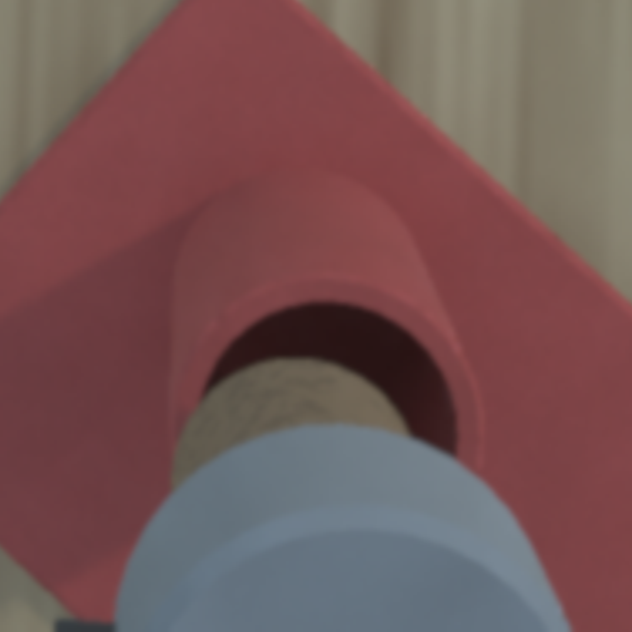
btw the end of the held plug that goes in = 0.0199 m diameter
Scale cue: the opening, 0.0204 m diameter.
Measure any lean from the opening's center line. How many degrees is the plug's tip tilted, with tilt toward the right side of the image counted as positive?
-2°

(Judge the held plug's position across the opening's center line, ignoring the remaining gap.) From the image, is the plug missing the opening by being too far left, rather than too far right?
Yes

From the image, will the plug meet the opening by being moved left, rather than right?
No

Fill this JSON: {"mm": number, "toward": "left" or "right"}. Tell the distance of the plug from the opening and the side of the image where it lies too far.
{"mm": 3.1, "toward": "left"}

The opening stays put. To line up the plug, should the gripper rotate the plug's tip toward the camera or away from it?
Rotate the tip 3° away from the camera.

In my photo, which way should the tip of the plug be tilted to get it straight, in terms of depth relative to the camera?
Away from the camera

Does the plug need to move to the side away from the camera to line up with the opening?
No

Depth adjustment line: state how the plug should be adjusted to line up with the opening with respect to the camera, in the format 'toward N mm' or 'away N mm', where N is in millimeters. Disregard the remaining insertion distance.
toward 0.9 mm

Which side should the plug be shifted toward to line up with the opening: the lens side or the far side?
the lens side
